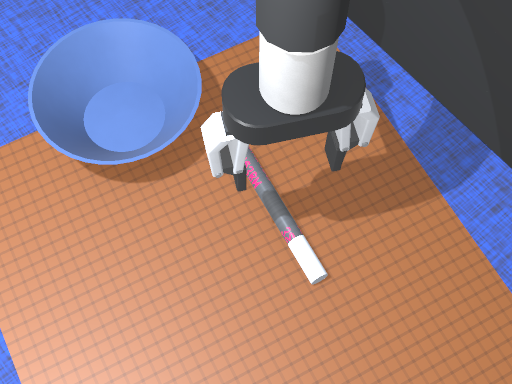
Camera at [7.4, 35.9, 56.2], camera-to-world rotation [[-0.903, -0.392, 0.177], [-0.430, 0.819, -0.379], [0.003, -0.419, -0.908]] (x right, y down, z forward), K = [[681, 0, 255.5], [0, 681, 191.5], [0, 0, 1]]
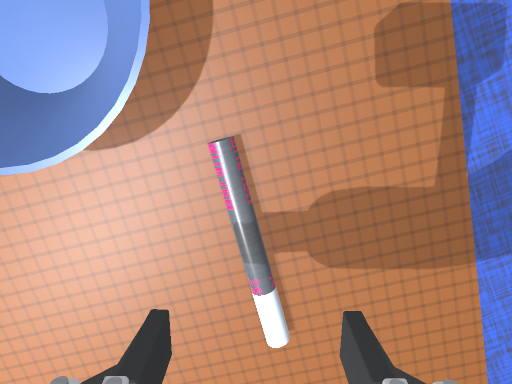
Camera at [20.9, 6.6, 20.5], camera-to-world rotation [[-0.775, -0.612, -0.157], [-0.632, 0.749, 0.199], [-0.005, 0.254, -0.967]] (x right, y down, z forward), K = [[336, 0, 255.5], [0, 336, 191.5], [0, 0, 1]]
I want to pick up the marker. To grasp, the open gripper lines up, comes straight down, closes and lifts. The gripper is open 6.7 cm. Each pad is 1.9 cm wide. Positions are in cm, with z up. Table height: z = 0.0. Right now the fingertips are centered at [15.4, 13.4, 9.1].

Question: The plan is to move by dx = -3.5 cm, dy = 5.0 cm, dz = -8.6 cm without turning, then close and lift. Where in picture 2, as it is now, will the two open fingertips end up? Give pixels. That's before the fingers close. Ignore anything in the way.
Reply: [201, 326] and [299, 327]

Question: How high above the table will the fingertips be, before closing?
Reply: 0.5 cm

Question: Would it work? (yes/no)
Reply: yes
